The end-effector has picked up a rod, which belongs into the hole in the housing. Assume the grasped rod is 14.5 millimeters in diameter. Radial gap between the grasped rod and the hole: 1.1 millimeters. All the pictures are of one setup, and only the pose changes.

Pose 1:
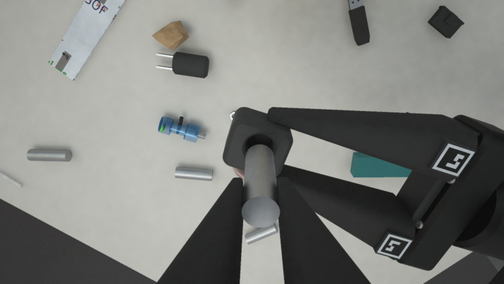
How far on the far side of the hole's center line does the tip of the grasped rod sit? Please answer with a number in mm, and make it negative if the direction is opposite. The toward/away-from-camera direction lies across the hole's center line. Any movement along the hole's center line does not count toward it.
0.0

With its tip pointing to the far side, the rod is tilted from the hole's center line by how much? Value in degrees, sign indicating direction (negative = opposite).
0

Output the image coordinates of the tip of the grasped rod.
[259, 157]

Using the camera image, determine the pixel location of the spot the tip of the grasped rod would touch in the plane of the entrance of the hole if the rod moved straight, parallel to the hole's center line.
[259, 149]

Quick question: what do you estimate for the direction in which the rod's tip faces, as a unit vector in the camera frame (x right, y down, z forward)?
[0.02, -0.41, 0.91]

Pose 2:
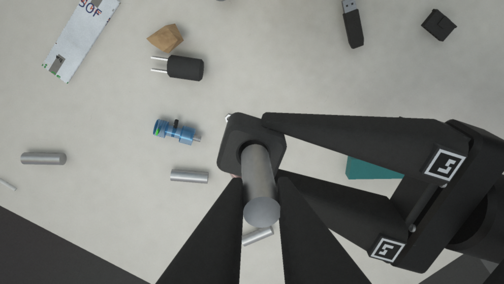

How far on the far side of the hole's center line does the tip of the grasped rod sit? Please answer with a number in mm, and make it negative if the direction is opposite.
-3.1

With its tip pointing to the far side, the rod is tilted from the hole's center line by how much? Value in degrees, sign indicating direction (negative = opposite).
0

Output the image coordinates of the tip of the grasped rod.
[254, 156]

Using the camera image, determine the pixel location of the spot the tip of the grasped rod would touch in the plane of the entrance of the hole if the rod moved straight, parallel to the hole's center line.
[254, 149]

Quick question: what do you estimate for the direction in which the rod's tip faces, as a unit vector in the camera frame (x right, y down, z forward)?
[-0.05, -0.41, 0.91]

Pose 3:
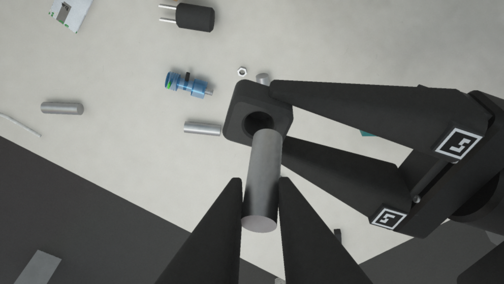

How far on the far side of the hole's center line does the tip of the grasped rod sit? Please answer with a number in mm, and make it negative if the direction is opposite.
-3.0

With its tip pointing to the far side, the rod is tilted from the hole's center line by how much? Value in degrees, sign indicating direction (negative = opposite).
-12

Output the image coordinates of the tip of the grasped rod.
[267, 139]

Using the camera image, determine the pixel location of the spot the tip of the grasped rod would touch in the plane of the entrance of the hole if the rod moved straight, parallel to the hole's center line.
[268, 121]

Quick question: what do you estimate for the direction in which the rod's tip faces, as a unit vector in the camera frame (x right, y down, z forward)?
[0.12, -0.74, 0.67]

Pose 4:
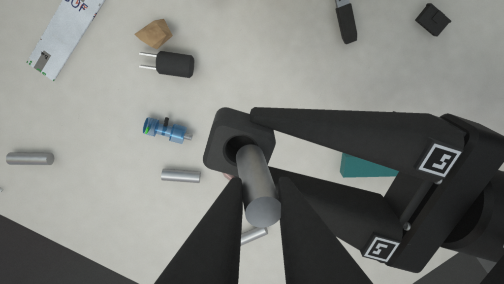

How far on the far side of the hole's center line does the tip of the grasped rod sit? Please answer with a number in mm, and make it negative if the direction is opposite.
1.7

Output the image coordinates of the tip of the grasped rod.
[249, 157]

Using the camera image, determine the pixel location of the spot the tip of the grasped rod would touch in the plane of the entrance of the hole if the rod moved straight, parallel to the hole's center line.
[249, 154]

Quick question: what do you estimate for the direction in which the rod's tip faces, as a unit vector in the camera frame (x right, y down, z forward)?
[-0.12, -0.41, 0.90]

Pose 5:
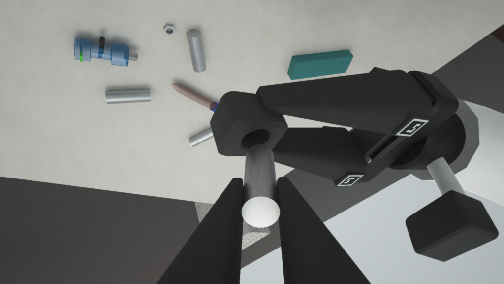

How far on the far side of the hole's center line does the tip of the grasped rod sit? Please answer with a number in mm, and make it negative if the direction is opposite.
-1.4

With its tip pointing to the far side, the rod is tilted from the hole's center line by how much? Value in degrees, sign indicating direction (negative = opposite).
34

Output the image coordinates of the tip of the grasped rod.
[259, 157]

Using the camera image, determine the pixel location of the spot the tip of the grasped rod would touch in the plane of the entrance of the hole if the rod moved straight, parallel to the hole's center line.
[253, 140]

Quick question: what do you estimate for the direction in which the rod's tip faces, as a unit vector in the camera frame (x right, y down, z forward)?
[0.02, -0.41, 0.91]

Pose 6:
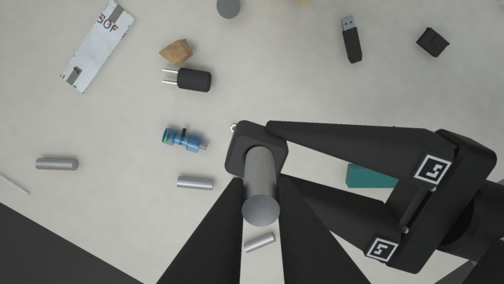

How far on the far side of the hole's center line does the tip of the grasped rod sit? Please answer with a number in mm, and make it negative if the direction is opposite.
-10.1

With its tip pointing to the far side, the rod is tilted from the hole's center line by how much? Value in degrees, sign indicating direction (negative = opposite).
0

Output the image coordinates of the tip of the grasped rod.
[259, 159]

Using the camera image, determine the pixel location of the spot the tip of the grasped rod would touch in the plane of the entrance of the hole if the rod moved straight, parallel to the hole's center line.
[259, 142]

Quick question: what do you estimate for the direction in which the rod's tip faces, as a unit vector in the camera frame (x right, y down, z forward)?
[0.02, -0.37, 0.93]

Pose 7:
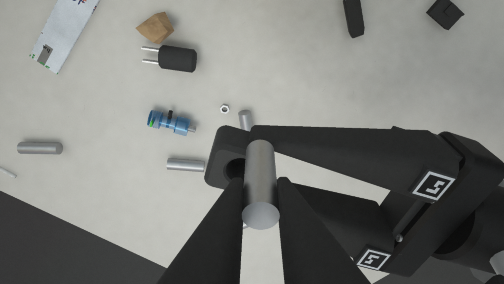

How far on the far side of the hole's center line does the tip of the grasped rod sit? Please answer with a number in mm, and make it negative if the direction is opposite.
-14.8

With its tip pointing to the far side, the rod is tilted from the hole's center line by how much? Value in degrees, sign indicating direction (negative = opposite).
0

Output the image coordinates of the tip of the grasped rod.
[260, 151]

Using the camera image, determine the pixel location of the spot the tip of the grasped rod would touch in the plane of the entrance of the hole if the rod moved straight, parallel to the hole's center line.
[260, 149]

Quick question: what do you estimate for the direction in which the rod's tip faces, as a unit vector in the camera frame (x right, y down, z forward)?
[0.02, -0.51, 0.86]

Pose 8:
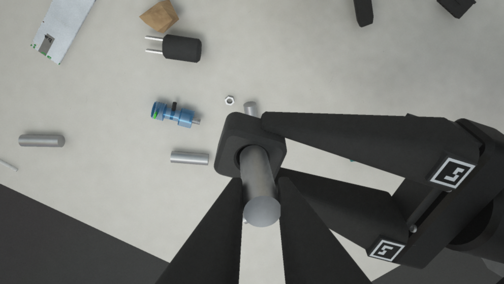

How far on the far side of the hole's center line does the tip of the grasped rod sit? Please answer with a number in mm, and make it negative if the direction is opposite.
-2.0

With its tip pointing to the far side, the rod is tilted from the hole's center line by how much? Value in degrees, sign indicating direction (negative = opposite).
8

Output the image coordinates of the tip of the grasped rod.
[253, 157]

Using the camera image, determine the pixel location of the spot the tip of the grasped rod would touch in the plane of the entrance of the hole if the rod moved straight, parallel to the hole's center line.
[253, 156]

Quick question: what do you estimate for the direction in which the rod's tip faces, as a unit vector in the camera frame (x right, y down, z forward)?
[-0.07, -0.40, 0.92]
